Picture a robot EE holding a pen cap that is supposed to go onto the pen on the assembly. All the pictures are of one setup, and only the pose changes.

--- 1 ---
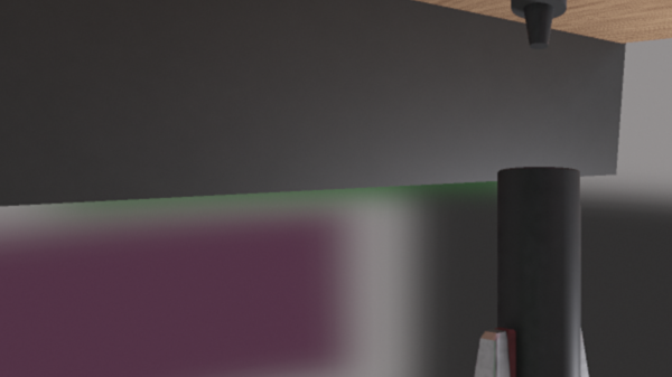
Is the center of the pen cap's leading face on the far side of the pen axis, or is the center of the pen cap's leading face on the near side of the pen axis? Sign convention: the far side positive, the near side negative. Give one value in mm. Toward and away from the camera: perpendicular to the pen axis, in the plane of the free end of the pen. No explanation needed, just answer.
0
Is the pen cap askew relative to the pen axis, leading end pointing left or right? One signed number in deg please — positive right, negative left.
0
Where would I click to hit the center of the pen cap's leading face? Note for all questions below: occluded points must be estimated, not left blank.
(538, 171)
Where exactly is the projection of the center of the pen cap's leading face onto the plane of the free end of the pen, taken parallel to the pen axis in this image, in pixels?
(538, 46)

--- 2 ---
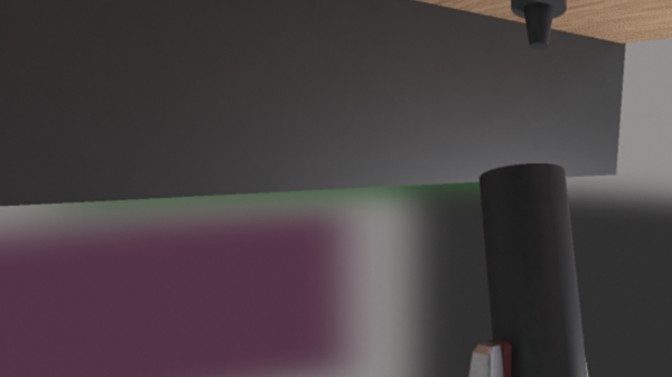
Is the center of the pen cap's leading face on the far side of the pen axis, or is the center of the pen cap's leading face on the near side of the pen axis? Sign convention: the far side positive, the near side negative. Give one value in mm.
-4
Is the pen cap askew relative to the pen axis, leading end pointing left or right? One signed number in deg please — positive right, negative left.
-5
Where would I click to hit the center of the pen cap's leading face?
(522, 173)
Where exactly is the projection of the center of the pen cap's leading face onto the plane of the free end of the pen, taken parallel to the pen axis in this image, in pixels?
(522, 38)

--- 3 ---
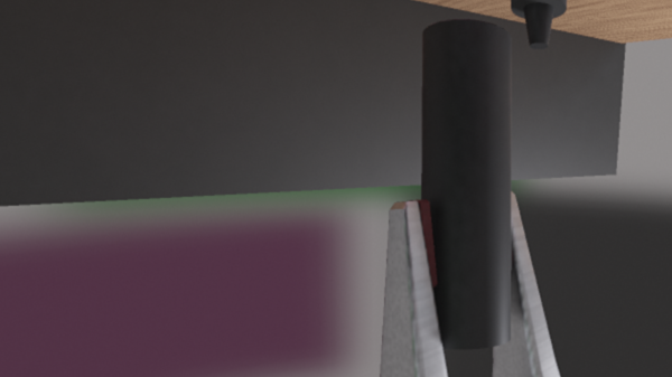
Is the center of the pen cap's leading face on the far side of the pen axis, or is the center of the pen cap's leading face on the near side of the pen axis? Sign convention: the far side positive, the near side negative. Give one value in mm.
-6
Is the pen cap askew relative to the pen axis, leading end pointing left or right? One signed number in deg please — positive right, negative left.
0
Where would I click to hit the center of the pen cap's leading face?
(467, 36)
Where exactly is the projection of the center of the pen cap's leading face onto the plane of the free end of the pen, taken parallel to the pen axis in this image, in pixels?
(467, 33)

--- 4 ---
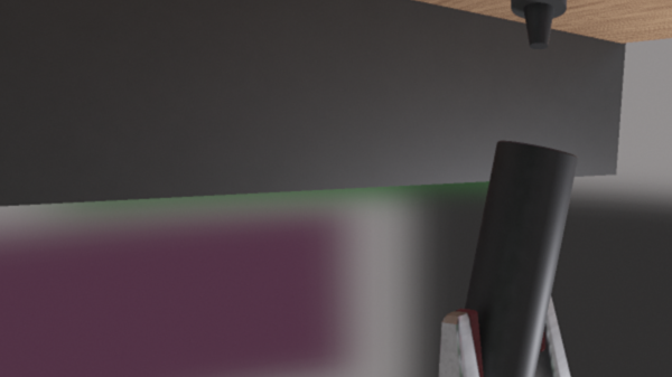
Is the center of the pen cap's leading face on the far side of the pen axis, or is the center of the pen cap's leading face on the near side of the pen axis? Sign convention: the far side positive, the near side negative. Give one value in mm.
0
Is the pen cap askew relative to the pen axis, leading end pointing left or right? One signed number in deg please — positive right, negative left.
11
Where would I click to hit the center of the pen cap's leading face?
(537, 149)
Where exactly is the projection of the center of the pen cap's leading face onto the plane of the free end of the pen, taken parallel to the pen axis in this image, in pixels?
(537, 46)

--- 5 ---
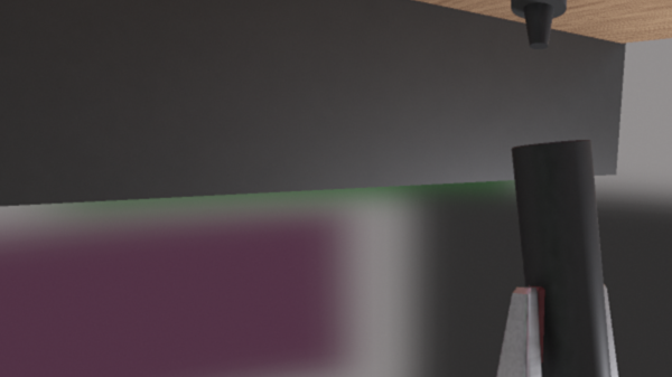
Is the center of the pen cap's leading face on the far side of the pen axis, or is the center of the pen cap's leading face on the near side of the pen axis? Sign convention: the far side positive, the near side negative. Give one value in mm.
3
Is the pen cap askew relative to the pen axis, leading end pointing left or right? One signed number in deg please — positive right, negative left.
-5
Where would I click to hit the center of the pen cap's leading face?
(551, 143)
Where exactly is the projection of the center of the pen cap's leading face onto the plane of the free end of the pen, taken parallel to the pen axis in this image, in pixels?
(550, 51)

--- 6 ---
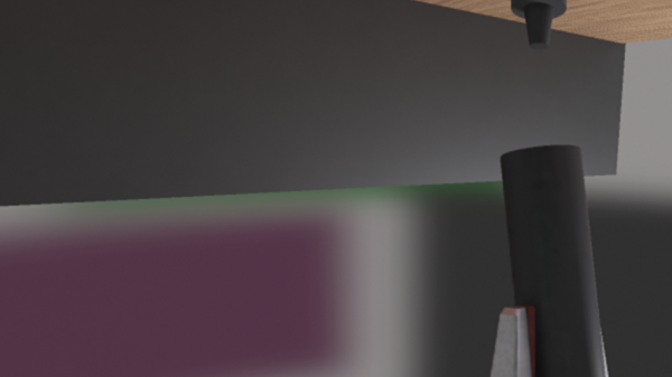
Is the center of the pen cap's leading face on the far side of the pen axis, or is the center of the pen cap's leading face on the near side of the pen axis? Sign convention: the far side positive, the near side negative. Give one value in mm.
1
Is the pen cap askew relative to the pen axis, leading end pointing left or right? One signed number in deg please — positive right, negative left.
-6
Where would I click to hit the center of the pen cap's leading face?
(540, 152)
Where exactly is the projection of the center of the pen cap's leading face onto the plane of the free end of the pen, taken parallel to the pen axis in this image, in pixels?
(540, 48)

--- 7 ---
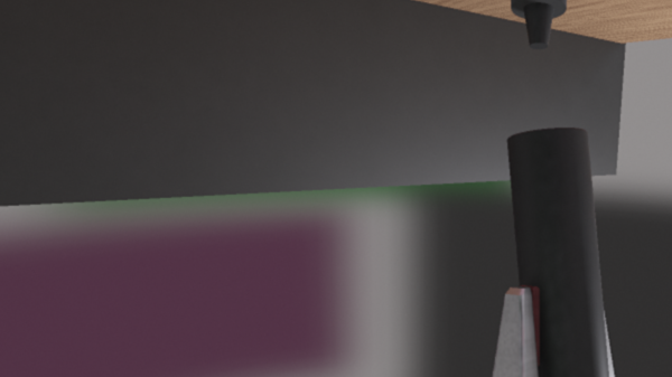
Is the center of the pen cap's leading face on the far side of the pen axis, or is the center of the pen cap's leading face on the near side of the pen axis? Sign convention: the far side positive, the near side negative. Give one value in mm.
2
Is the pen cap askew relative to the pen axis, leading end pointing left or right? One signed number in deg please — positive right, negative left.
-5
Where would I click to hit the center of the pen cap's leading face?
(547, 135)
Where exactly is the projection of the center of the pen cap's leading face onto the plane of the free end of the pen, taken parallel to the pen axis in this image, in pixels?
(547, 49)

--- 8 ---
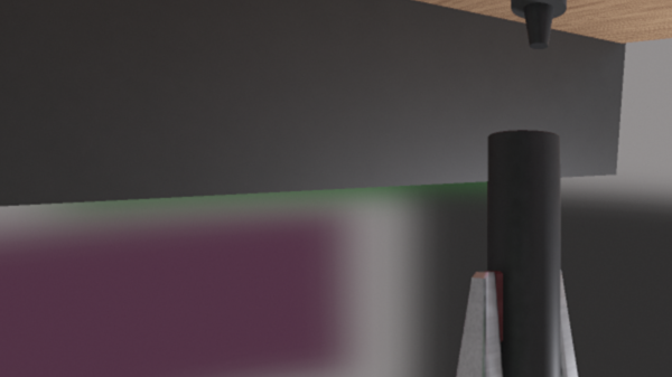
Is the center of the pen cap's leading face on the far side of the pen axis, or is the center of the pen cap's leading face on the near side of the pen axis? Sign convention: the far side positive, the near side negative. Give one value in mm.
14
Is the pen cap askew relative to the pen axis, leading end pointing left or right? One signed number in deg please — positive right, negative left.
0
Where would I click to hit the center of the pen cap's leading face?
(523, 136)
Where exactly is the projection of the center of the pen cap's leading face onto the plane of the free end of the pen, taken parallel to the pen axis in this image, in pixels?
(523, 68)
